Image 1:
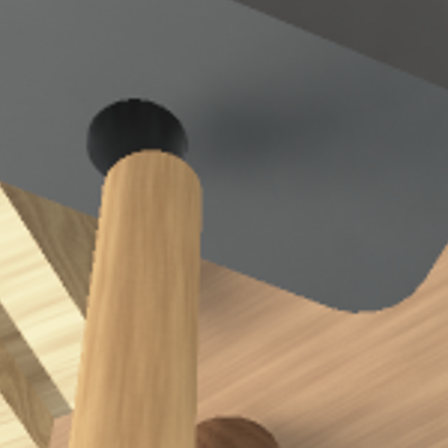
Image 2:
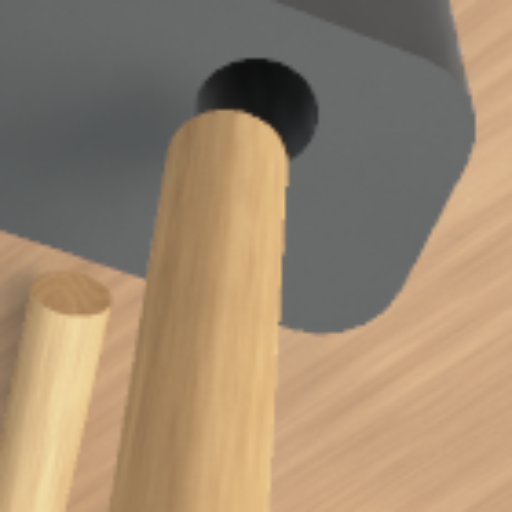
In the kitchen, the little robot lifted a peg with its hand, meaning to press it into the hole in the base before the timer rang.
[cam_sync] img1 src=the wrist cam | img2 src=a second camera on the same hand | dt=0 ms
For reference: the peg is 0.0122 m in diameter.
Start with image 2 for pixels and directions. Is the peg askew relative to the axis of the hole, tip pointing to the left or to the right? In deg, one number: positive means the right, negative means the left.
+2
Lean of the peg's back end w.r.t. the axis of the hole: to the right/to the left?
Left
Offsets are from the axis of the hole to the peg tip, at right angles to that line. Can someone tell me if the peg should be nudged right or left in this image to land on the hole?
It should be nudged right.
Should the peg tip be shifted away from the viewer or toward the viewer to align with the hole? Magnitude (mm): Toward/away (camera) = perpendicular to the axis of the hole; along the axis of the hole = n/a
Away, 0.3 mm
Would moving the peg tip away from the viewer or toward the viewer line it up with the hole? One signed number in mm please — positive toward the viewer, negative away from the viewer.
-0.3
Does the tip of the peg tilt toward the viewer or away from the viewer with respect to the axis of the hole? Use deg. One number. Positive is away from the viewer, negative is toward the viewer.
-2
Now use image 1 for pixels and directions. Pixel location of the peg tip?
(152, 194)
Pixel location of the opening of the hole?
(136, 144)
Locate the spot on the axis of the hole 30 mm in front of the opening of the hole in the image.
(113, 274)
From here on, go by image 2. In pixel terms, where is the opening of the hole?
(255, 115)
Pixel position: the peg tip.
(226, 163)
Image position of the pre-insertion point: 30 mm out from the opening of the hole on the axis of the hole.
(255, 260)
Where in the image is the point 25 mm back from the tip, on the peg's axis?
(211, 301)
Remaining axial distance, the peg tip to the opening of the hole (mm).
11.6 mm
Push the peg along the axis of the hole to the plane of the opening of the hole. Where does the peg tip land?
(228, 112)
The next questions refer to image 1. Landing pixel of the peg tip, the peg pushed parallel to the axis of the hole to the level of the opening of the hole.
(159, 147)
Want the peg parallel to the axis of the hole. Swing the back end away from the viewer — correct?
Yes
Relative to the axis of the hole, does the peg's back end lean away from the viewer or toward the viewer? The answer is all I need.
Toward
